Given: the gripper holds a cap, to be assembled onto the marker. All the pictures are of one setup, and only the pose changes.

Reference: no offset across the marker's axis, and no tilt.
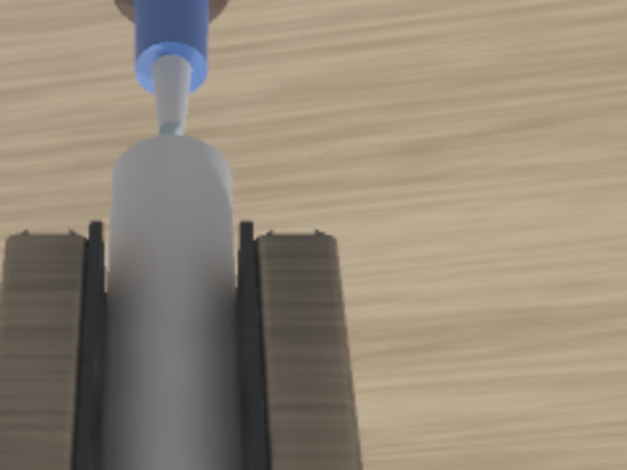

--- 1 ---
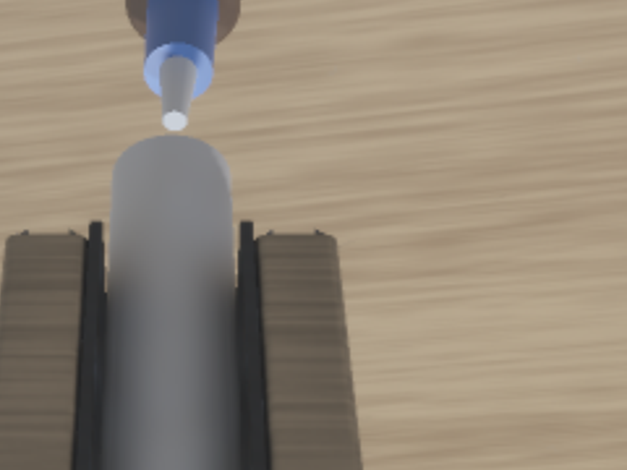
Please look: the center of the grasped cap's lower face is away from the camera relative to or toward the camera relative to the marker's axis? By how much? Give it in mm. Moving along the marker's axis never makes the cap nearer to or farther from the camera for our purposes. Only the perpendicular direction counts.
Toward, 2.4 mm
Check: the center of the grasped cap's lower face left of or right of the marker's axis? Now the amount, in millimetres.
Right, 0.1 mm
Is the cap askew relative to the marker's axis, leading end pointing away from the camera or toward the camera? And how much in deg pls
Toward, 7°
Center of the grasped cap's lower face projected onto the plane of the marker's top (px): x=176, y=102
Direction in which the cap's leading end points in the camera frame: [0.00, -0.71, 0.70]

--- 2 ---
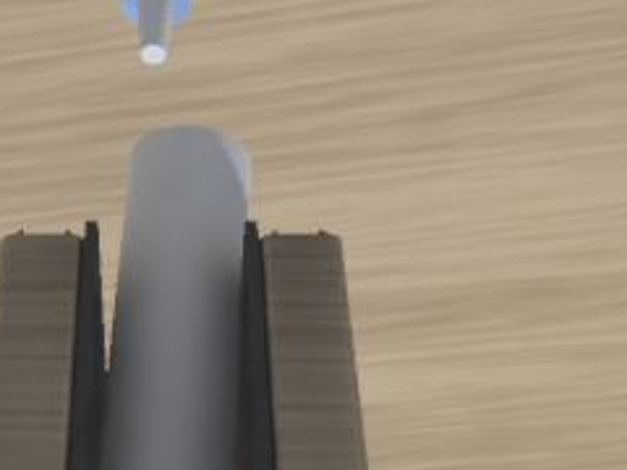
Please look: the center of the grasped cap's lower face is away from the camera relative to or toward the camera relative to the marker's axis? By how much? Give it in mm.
Toward, 0.7 mm
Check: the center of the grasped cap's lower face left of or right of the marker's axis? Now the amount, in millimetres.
Right, 3.9 mm
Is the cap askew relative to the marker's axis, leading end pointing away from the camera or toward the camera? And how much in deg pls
Toward, 12°
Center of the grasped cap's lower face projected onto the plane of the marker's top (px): x=190, y=50
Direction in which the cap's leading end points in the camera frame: [0.07, -0.83, 0.55]
